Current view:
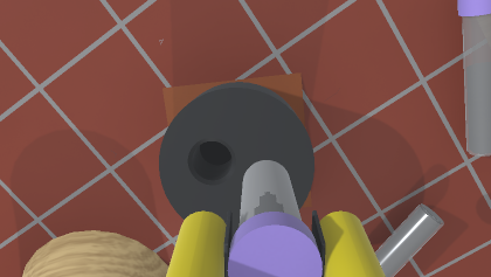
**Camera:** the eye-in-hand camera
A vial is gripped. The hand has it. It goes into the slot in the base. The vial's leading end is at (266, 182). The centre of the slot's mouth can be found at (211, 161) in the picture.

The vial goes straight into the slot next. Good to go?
No. Shift the vial 22.2 mm left and 1.5 mm down in the image. Then slide it straight in.
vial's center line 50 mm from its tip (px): (270, 228)
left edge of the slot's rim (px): (191, 161)
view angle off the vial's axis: 13 deg
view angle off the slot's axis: 12 deg
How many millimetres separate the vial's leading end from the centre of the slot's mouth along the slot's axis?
Unclear when looking along the axis: roughly 33 to 57 mm. A side view would settle it.
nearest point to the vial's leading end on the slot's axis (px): (202, 186)
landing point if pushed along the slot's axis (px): (264, 158)
